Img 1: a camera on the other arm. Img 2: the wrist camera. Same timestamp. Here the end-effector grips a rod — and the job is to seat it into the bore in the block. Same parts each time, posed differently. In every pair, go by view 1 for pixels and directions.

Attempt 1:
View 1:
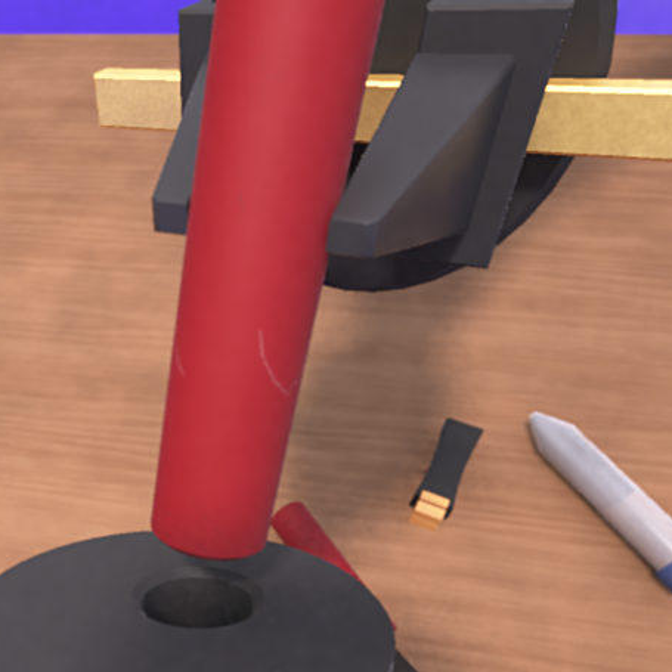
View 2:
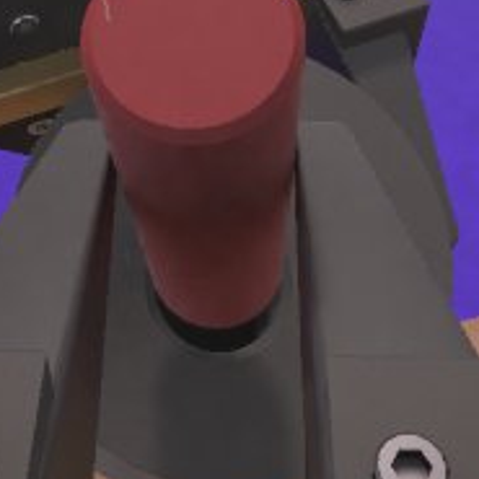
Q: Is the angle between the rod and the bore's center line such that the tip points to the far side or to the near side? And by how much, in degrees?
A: far side, 3°
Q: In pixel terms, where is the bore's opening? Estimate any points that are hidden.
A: (197, 594)
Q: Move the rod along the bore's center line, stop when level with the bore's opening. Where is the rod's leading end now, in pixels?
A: (206, 597)

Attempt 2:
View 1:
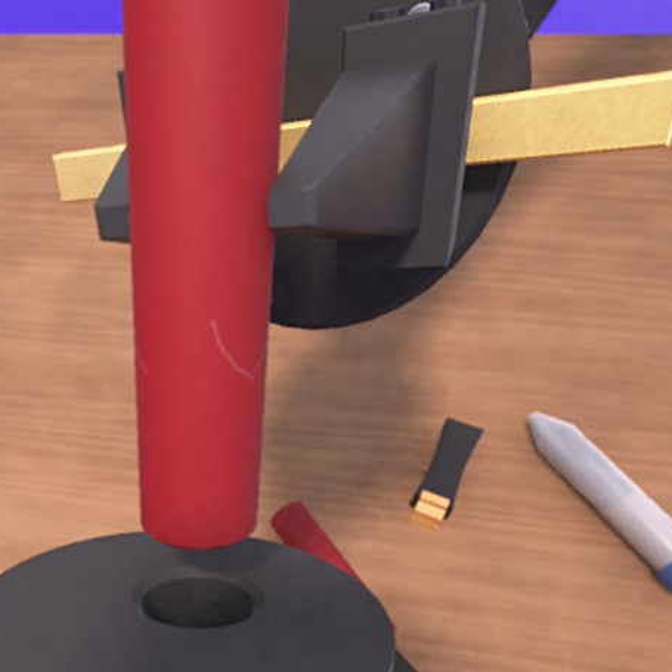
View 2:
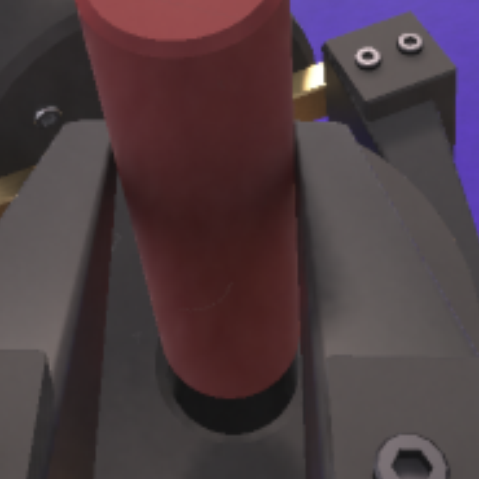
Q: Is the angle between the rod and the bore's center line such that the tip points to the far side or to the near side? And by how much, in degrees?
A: far side, 5°
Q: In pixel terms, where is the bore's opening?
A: (197, 594)
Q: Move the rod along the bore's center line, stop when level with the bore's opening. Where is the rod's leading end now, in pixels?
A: (197, 594)

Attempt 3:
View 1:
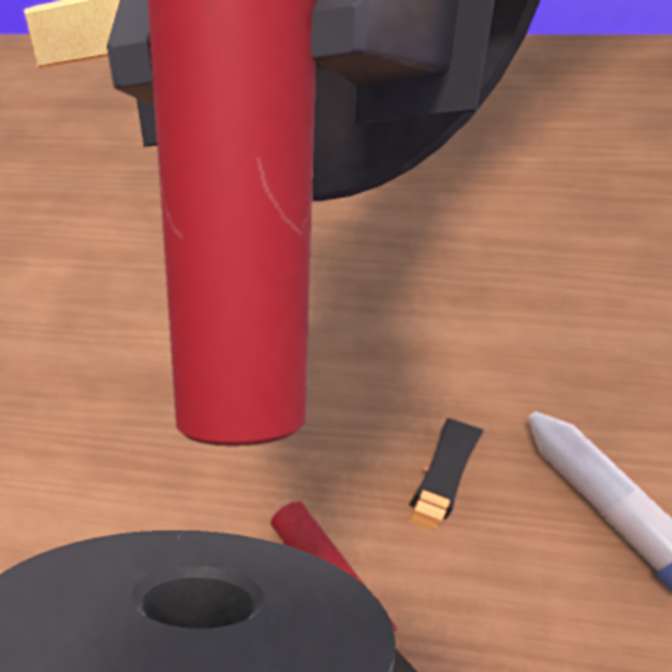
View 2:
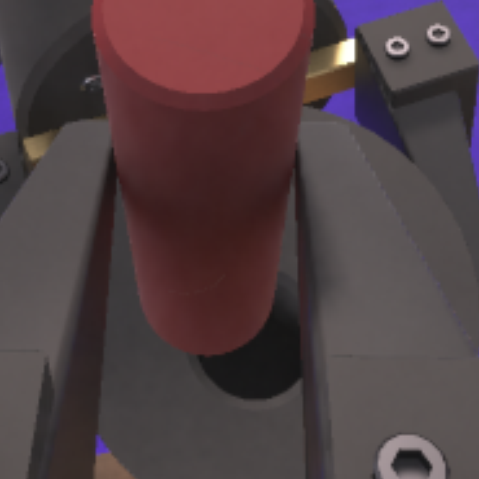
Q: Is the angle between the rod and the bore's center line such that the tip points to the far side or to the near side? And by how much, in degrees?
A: far side, 4°
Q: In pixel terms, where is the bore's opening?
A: (197, 594)
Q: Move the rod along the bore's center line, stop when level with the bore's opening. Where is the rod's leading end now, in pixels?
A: (234, 603)

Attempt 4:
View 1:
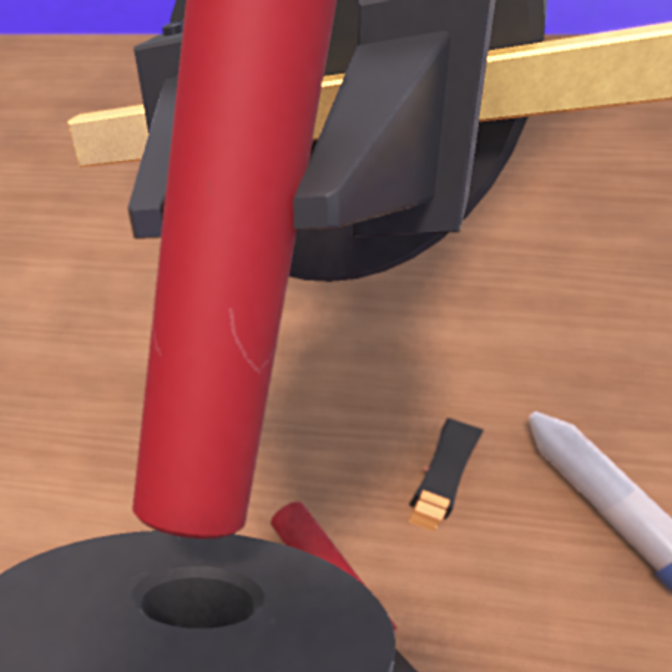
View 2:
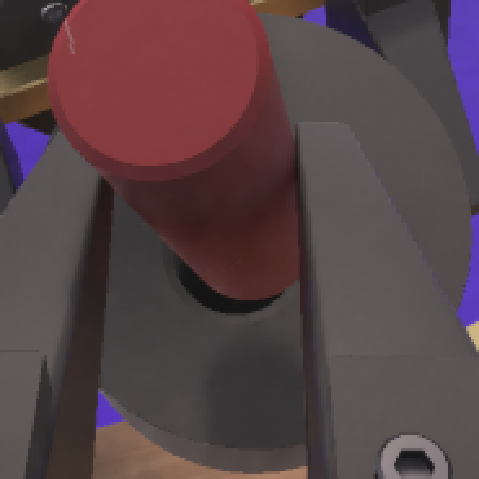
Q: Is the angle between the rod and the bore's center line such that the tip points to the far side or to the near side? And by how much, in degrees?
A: near side, 2°
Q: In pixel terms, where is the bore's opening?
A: (197, 594)
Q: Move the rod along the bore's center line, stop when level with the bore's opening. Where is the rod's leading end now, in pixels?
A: (187, 588)

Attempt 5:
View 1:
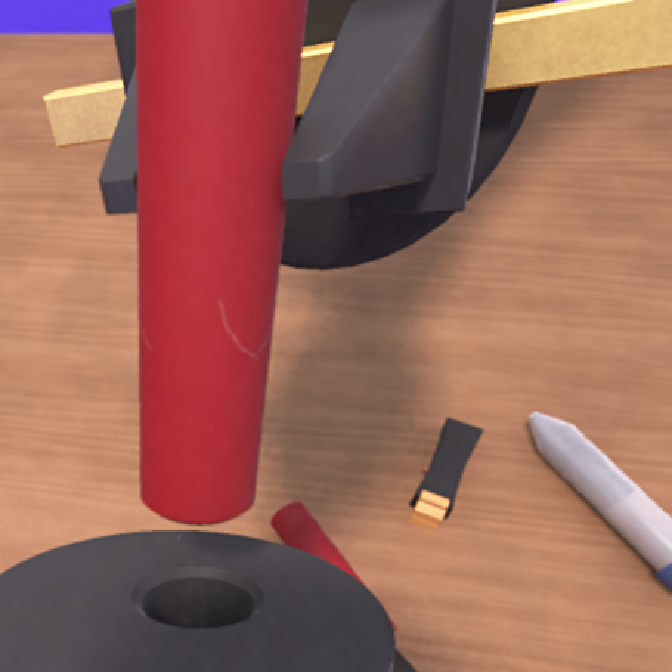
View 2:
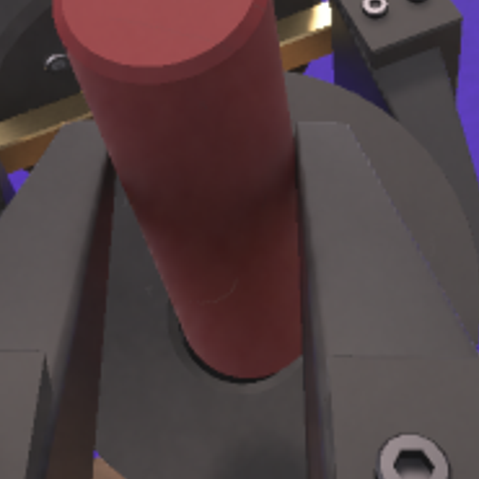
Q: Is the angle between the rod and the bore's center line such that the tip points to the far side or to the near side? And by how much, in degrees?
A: far side, 11°
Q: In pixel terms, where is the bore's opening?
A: (197, 594)
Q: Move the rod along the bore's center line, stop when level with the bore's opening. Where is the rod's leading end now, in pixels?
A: (196, 586)

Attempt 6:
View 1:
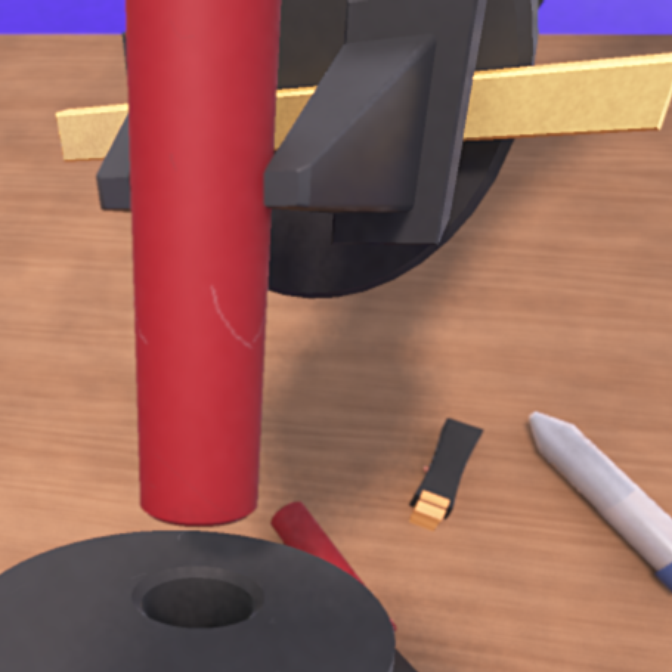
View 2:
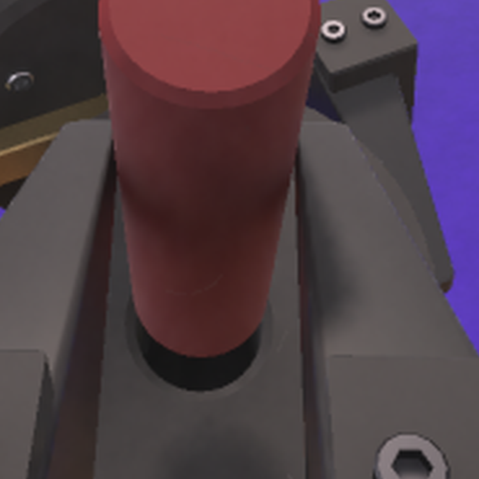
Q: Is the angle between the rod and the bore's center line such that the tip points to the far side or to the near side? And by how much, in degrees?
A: 0°
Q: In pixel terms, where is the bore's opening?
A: (197, 594)
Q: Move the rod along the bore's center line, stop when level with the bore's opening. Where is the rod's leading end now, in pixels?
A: (197, 594)
